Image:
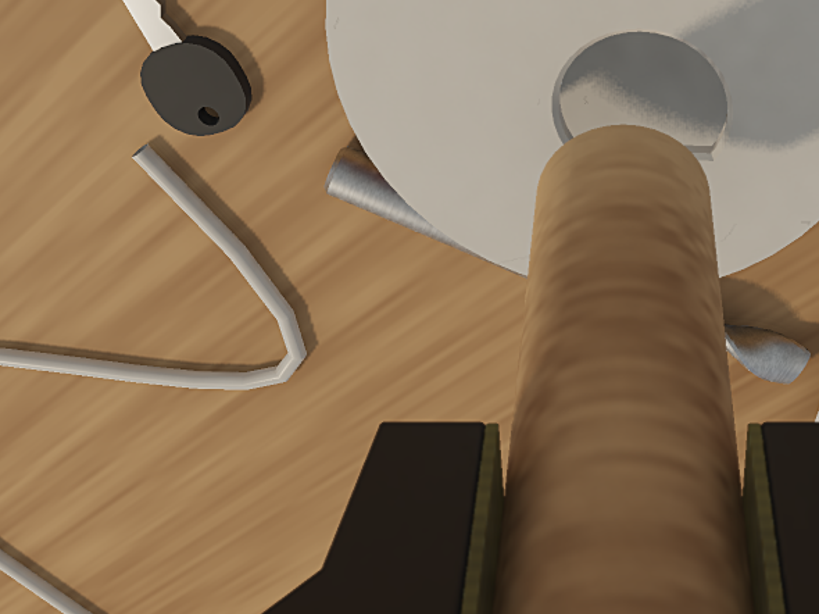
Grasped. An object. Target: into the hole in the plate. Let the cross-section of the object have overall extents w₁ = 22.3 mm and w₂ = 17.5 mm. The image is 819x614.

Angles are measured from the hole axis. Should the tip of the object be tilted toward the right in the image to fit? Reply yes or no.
yes
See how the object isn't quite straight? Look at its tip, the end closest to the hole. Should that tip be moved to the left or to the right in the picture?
Right
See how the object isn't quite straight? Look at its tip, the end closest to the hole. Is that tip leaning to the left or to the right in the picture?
Left
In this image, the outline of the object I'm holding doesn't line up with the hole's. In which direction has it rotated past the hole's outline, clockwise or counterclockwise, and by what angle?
Clockwise, 1.8°.
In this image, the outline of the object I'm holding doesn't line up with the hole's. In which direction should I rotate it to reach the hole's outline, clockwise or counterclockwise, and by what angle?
Counterclockwise, 1.8°.
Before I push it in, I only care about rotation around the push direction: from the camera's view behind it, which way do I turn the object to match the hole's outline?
Counterclockwise
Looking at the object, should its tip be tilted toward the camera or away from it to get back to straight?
toward
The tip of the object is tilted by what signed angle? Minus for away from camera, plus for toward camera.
-1.6°
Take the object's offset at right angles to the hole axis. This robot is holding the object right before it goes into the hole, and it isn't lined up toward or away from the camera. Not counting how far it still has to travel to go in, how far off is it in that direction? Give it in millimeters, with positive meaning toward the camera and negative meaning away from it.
-6.2 mm
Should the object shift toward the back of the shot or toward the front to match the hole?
Toward the front
